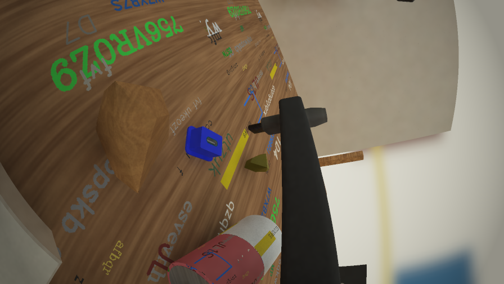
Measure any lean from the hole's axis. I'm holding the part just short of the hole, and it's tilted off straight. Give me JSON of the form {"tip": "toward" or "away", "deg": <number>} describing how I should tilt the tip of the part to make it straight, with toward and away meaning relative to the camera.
{"tip": "away", "deg": 5.6}

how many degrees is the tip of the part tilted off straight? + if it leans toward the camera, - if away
+5.6°

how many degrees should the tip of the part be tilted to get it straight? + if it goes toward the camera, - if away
-5.6°

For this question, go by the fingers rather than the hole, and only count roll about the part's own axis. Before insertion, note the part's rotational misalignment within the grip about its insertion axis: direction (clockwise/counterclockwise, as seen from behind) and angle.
Counterclockwise, 18.0°

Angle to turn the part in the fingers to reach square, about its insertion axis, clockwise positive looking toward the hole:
+18.0°

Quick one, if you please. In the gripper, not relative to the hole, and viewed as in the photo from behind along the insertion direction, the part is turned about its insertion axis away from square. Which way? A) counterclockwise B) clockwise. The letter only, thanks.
A

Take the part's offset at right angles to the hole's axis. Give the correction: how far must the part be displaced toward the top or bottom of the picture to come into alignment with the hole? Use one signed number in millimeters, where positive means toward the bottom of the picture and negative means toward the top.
+1.4 mm

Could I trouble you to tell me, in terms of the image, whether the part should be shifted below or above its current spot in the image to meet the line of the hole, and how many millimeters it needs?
Below, 1.4 mm

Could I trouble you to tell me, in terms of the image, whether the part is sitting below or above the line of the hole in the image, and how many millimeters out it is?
Above, 1.4 mm
